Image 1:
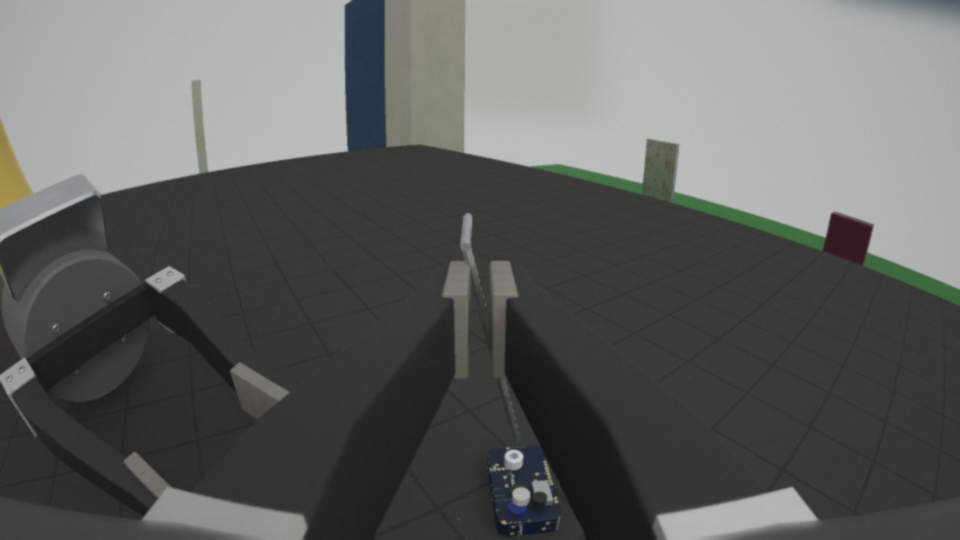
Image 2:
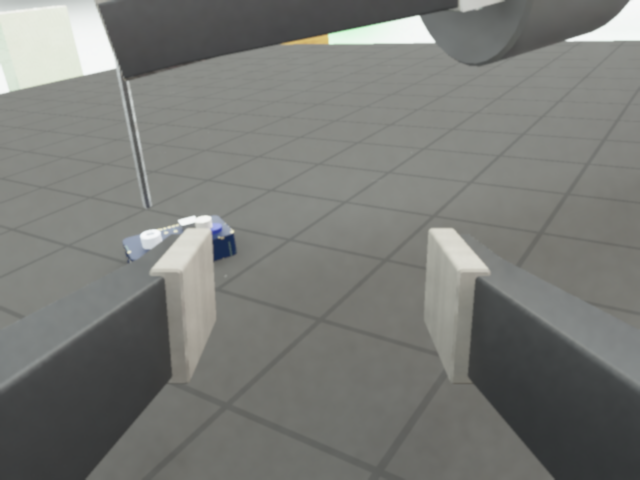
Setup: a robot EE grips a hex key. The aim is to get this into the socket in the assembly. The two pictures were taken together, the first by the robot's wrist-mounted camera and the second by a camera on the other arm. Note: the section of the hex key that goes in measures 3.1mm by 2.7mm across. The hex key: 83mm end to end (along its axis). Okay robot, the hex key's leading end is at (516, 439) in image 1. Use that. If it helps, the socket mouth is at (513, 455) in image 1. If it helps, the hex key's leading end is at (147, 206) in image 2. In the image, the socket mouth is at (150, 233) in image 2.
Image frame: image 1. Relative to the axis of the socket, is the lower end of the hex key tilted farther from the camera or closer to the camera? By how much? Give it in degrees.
farther, 3 degrees

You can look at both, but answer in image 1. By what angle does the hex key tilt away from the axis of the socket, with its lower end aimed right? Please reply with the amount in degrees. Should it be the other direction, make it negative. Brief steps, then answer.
Lower end at (516, 439)
50 mm back along its center line: (488, 333)
If it were straight, that would be at (525, 328)
The difference has a component of 35.8 px left
At about 3.08 px/mm, that's 35.8 / 3.08 = 11.6 mm
Its tail end leans asin(11.6 / 50) = 13° that way, so its lower end points right
So: +13

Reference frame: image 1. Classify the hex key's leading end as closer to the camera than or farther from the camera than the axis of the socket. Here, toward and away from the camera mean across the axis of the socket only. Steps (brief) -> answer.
Image 1: lower end at (516, 439), socket at (513, 455)
Image 2: lower end at (147, 206), socket at (150, 233)
Let g be the gap along the axis, d the offset away from image 1's camera, and s the offset to the right in image 1
s ≈ 0.6 mm
In image 1 it looks 6.5 mm out along the axis: 0.69 g + 0.72 d = 6.5
In image 2 it looks 1.4 mm across the axis (right is positive): -1.0 d + 0.09 s = 1.4
Solving: g = 10.8 mm, d = -1.3 mm
So: closer

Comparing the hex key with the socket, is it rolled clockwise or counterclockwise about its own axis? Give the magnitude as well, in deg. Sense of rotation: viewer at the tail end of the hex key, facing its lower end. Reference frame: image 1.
Hard to tell from this view: somewhere between 25 degrees clockwise and 6 degrees counterclockwise. I'd look again from closer, or from another side.

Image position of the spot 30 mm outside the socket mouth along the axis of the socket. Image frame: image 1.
(518, 399)

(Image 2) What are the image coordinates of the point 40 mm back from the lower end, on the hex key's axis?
(128, 106)

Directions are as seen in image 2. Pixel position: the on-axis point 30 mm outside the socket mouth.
(132, 158)

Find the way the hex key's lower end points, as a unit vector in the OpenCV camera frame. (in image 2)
[-0.02, 0.79, 0.61]

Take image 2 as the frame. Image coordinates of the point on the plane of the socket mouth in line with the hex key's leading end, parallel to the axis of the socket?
(153, 232)

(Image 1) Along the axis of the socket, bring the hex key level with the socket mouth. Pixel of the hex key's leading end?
(515, 458)
